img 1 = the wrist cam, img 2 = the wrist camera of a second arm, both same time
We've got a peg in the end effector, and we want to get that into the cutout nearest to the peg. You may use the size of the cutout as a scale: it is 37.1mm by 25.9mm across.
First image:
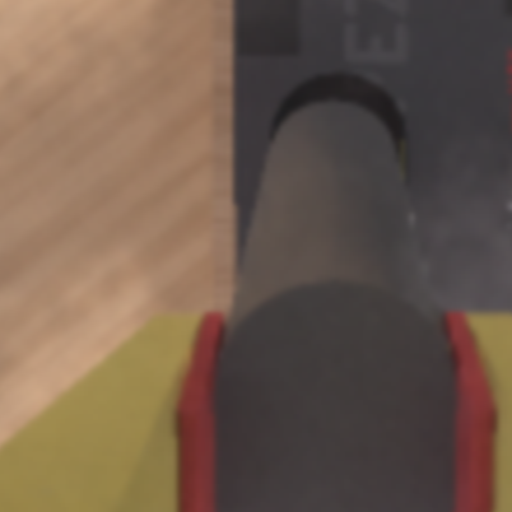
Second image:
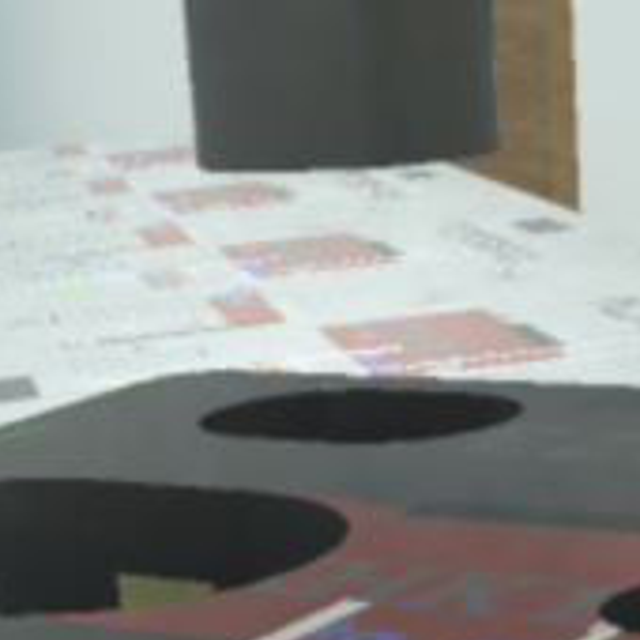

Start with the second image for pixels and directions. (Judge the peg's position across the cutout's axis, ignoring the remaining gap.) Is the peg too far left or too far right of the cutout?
right
